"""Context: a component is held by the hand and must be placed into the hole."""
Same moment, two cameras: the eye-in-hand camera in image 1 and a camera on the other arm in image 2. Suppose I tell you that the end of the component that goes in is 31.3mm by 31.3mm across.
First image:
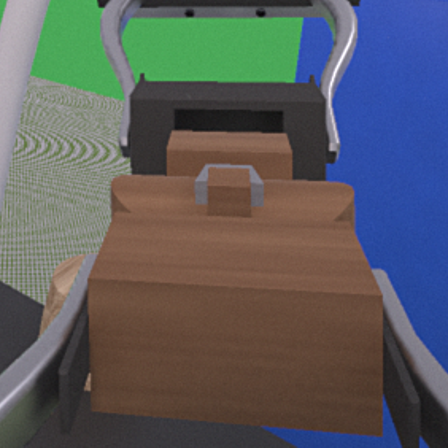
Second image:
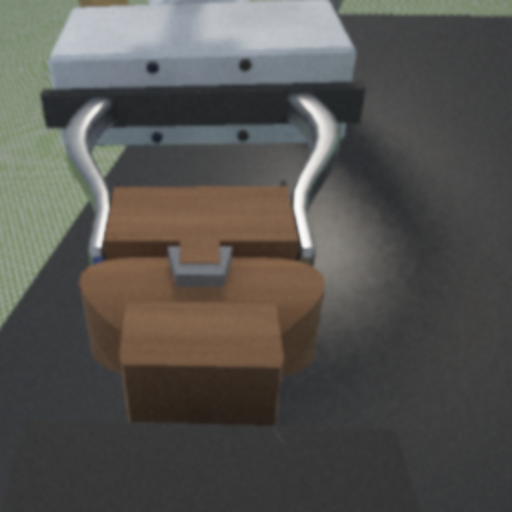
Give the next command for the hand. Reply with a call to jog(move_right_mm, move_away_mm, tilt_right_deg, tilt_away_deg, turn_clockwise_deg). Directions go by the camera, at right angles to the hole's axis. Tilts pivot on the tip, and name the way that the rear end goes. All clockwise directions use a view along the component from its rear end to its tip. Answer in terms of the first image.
jog(0.0, 0.0, 0, 0, 0)
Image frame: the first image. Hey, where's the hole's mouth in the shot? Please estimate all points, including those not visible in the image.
(228, 163)
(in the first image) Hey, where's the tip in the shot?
(228, 185)
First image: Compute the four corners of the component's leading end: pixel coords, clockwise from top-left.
(175, 131), (282, 134), (283, 239), (177, 234)
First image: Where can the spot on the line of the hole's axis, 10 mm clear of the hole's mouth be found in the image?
(228, 177)
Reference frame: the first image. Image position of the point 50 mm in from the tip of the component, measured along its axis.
(230, 307)
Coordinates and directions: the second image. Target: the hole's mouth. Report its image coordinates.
(201, 486)
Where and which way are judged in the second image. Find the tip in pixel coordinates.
(201, 412)
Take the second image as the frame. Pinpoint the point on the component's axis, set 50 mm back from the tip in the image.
(200, 246)
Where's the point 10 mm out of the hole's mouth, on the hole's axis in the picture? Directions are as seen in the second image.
(201, 435)
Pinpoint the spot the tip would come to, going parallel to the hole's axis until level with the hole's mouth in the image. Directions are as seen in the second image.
(201, 486)
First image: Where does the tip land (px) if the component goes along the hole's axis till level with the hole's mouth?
(228, 163)
